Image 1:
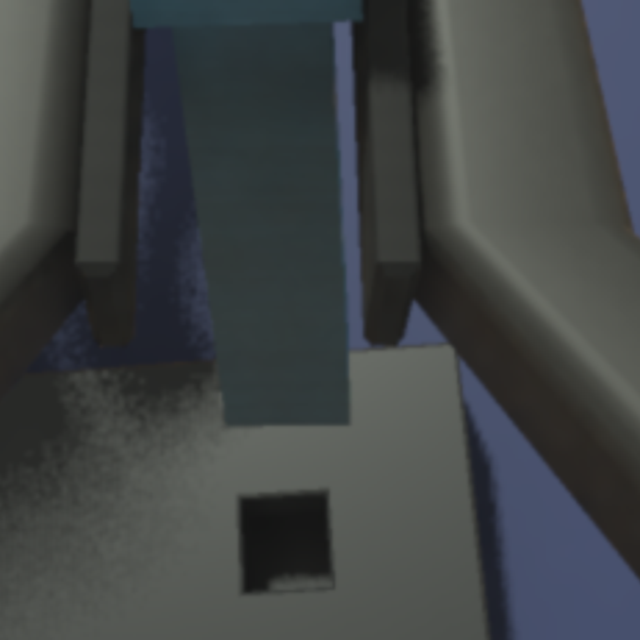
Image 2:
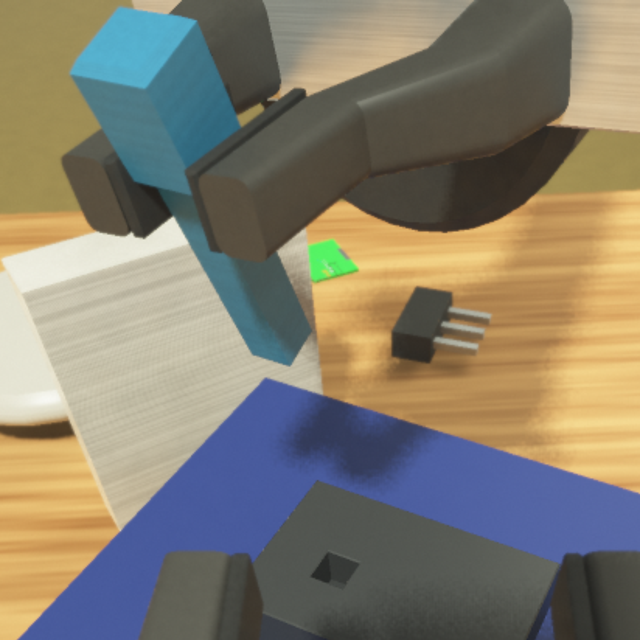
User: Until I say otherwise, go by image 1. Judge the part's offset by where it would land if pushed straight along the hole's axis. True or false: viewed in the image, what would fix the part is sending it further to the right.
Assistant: False

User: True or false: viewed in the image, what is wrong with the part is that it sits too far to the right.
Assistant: True

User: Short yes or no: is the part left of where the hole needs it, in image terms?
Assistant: No

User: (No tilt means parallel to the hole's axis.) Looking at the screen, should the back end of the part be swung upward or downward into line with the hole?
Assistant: downward

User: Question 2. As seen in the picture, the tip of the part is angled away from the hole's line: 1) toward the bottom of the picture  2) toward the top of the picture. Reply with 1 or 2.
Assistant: 1

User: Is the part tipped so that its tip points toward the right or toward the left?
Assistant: Its tip points toward the left.

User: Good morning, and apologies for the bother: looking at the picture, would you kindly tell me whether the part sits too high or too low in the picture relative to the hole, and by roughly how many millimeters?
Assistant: Too high, by 0.7 mm
